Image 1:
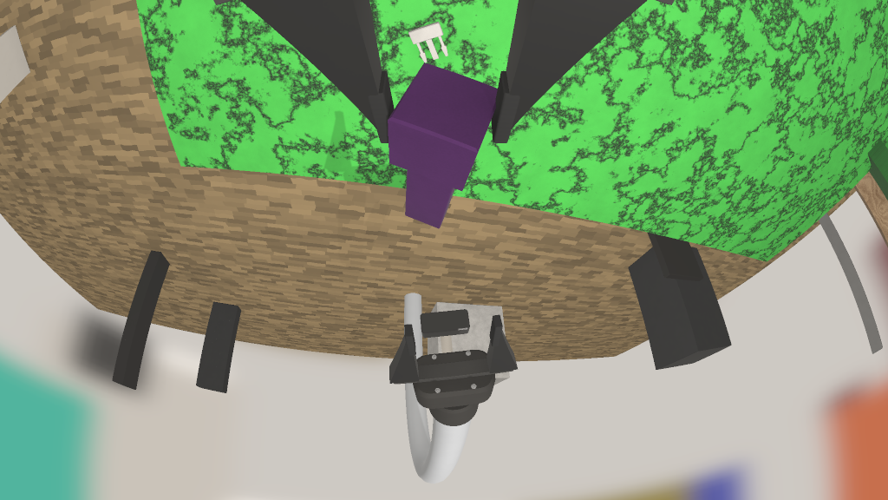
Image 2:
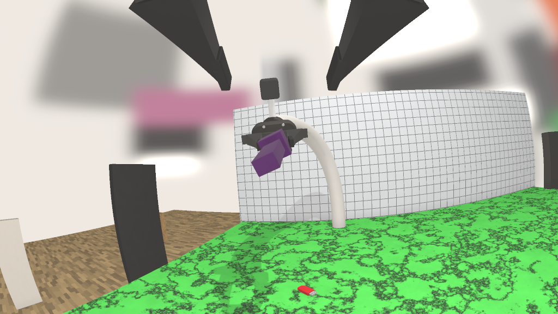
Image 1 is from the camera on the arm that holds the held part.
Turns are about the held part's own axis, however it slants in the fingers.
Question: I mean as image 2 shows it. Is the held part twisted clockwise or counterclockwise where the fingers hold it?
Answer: Counterclockwise
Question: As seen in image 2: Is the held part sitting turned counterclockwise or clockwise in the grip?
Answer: Counterclockwise
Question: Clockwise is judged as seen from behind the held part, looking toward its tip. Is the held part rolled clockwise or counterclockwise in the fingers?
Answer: Clockwise
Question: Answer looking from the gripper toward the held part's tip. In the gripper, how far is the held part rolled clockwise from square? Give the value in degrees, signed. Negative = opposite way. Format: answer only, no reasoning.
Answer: 20.7
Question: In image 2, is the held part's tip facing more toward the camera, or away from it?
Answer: Toward
